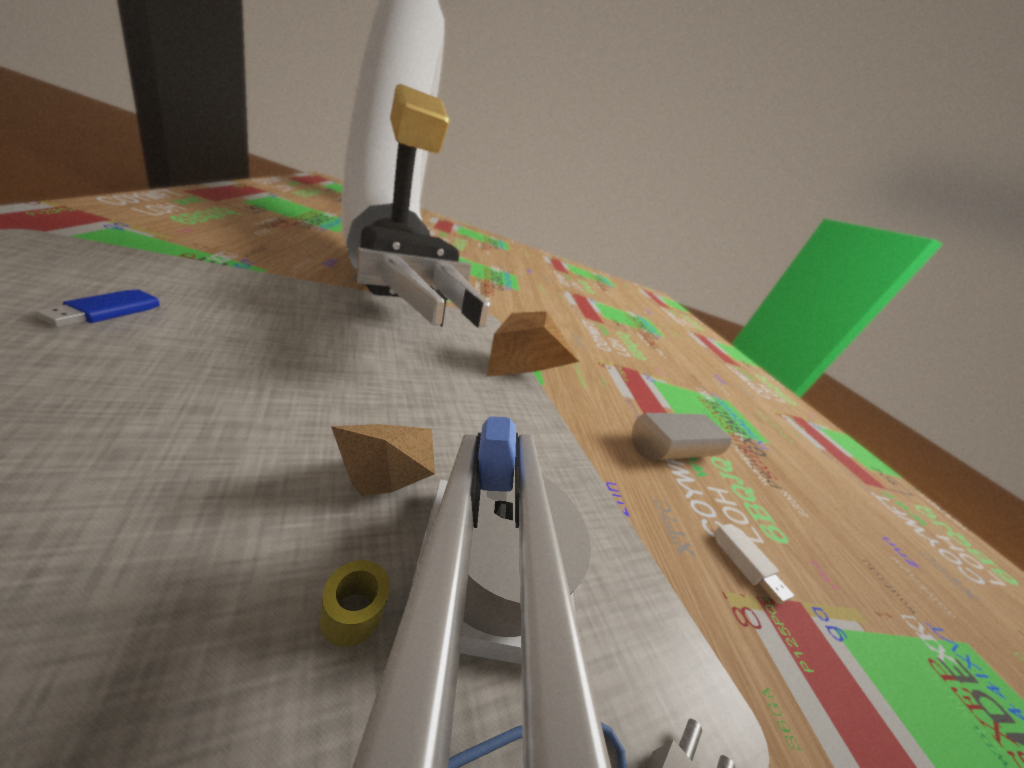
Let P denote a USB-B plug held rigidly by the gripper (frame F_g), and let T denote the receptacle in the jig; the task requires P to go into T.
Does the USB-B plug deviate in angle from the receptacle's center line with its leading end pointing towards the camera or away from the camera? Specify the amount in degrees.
away, 16 degrees

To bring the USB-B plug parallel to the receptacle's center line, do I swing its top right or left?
right

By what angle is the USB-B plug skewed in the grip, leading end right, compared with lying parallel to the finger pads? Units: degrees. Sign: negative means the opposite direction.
-2

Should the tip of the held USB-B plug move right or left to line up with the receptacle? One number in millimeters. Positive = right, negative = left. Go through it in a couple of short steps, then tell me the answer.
Leading end at (497, 490), receptacle at (503, 509)
Gap along the axis ≈ 8.9 mm
Pushed straight in, it lands at (490, 505)
Its miss has a component of 13.8 px left
Scale that way ≈ 2.58 px/mm
Offset = 13.8 / 2.58 = 5.3 mm
=> 5.3

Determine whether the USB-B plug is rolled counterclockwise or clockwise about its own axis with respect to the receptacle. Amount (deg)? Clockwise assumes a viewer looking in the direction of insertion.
counterclockwise, 2 degrees

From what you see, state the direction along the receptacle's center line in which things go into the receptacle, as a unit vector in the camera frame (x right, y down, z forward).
[-0.33, 0.80, 0.50]

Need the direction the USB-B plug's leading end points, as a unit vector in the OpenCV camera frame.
[-0.04, 0.73, 0.68]

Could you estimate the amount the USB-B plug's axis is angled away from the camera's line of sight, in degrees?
30 degrees

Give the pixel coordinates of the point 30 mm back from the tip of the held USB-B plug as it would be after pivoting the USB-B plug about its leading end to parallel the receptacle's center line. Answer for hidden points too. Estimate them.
(524, 432)

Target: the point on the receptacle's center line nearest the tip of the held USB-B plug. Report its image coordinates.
(511, 494)
